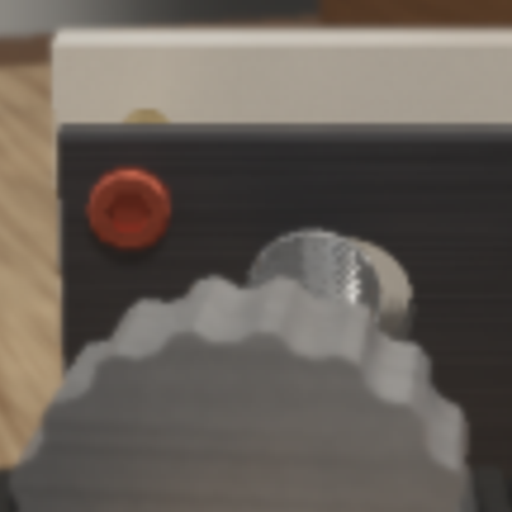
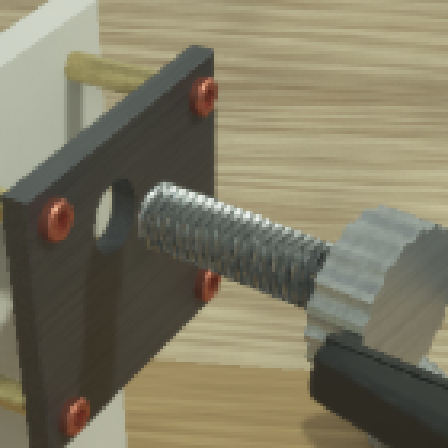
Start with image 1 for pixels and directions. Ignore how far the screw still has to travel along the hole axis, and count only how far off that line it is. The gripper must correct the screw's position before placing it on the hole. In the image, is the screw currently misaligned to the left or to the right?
To the left

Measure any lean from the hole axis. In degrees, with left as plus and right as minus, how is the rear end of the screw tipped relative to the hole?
+7°

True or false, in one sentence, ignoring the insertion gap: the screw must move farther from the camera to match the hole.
True, it must move farther from the camera.
